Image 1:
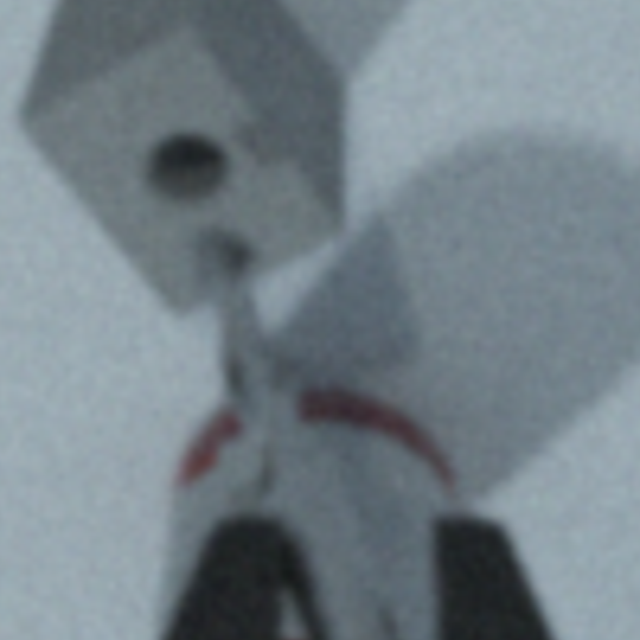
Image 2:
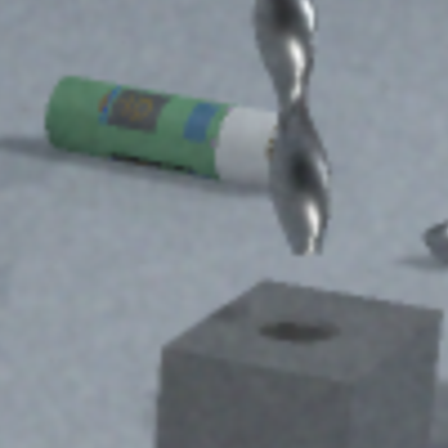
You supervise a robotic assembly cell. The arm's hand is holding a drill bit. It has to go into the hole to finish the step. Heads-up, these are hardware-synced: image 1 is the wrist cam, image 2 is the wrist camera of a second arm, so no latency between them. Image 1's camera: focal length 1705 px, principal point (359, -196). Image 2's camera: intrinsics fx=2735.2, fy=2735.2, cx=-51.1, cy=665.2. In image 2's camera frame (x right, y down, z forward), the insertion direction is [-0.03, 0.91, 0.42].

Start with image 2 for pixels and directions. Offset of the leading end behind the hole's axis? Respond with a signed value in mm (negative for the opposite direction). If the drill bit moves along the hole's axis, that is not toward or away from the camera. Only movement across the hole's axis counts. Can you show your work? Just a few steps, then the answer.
Image 2: leading end at (306, 252), hole at (294, 327)
Image 1: leading end at (217, 241), hole at (188, 171)
Let g be the gap along the axis, d the offset away from image 2's camera, and s the offset to the right in image 2
s ≈ 0.6 mm
In image 2 it looks 9.1 mm out along the axis: 0.95 g + 0.3 d = 9.1
In image 1 it looks 4.4 mm across the axis (right is positive): 0.88 d - 0.48 s = 4.4
Solving: g = 7.9 mm, d = 5.3 mm
Answer: 5.3
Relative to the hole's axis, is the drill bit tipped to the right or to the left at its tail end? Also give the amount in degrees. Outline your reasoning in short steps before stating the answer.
Leading end at (306, 252)
20 mm back along its center line: (291, 85)
If it were straight, that would be at (321, 88)
The difference has a component of 30.8 px to the left
At about 8.47 px/mm, that's 30.8 / 8.47 = 3.6 mm
Its tail end leans asin(3.6 / 20) = 10° that way, so its leading end points to the right
Answer: left, 10 degrees
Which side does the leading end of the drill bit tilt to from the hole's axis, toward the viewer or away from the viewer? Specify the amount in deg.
toward, 12 degrees
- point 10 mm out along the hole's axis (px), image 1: (180, 224)
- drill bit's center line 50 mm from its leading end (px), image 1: (332, 582)
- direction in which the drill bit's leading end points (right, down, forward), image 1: [-0.27, -0.35, 0.90]
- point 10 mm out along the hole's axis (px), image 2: (302, 247)
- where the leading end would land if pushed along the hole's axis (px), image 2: (301, 315)
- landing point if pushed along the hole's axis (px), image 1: (222, 199)
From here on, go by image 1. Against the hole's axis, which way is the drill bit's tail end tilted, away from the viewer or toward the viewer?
toward
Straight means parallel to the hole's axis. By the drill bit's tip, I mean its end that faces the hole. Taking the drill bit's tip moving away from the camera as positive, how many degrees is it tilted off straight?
3°
